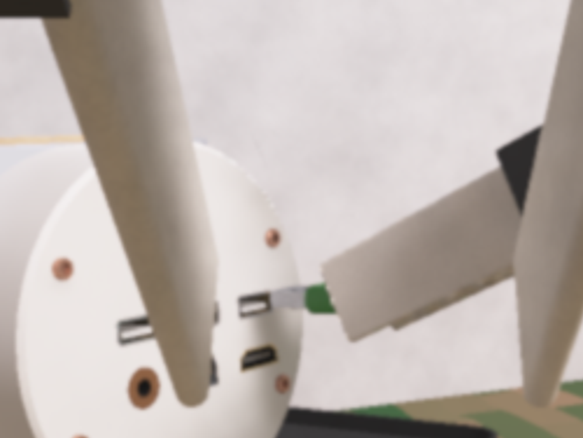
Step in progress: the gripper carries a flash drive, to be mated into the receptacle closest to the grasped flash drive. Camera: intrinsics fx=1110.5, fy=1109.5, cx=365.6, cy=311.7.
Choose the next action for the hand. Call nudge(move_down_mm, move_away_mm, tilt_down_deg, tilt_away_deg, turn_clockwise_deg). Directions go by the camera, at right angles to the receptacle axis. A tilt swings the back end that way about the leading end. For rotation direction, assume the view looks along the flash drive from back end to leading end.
nudge(2.7, -2.1, 1, -3, 0)
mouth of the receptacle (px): (255, 304)
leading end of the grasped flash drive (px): (284, 295)
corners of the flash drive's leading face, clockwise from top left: (269, 290), (297, 284), (298, 301), (270, 307)
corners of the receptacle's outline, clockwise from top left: (238, 298), (270, 291), (271, 310), (240, 317)
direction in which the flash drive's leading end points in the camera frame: [-0.83, -0.03, 0.56]
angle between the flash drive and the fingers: 23°
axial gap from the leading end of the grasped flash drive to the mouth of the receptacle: 8 mm
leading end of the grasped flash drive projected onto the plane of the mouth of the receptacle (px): (261, 294)
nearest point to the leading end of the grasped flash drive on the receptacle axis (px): (278, 305)
